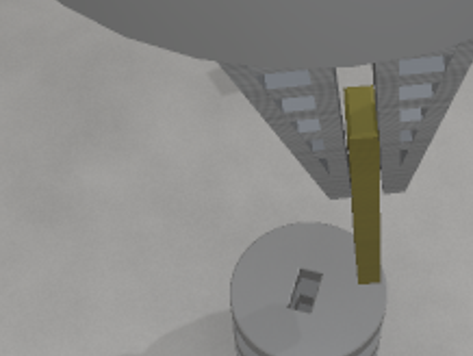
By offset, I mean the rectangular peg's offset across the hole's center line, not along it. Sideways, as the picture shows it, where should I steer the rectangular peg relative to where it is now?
Further left
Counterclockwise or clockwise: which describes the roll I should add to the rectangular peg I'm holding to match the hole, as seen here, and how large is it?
Clockwise, 19°.
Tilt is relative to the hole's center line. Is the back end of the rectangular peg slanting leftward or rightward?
It slants leftward.
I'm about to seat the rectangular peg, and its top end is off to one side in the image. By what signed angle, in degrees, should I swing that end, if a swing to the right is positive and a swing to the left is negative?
4°
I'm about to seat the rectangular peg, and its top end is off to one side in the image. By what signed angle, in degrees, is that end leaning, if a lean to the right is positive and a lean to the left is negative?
-4°
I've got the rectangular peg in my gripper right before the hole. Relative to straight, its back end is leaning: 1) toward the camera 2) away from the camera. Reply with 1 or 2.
1
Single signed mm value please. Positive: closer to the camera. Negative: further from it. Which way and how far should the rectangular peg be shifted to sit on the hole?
2.8
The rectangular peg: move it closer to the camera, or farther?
Closer
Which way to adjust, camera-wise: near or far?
Near.
